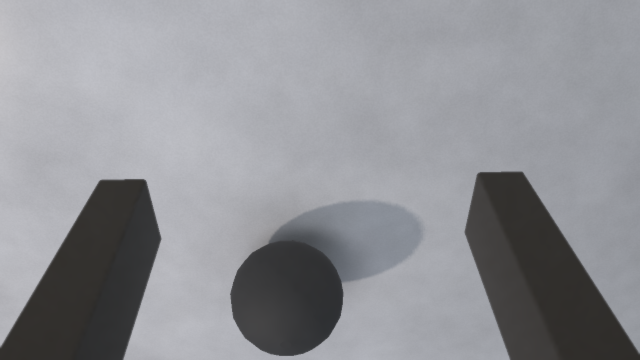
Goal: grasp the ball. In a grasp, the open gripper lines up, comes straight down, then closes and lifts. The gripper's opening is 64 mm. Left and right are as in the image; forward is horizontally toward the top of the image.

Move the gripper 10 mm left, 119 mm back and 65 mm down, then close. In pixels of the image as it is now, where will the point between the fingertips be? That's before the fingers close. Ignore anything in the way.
[291, 319]

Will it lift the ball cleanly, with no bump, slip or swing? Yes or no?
No
